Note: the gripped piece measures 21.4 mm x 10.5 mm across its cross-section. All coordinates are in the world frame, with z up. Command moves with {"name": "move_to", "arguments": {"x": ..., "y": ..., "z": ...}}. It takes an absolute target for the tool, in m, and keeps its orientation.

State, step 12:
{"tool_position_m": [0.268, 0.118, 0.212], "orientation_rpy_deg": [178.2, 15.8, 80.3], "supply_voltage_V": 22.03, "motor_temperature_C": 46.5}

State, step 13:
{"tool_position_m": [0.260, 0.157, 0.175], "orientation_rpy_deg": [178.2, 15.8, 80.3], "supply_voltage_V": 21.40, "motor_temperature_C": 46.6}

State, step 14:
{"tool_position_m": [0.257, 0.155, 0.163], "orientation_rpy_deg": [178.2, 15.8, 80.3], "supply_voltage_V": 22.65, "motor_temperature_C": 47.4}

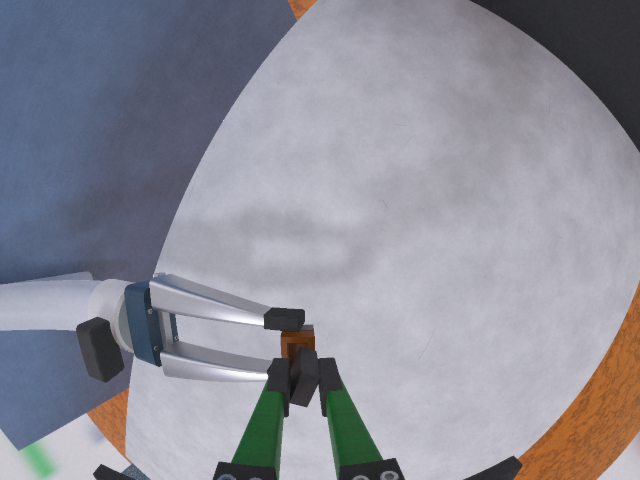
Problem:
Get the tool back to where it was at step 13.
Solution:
{"name": "move_to", "arguments": {"x": 0.260, "y": 0.157, "z": 0.175}}

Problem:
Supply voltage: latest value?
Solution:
22.65 V
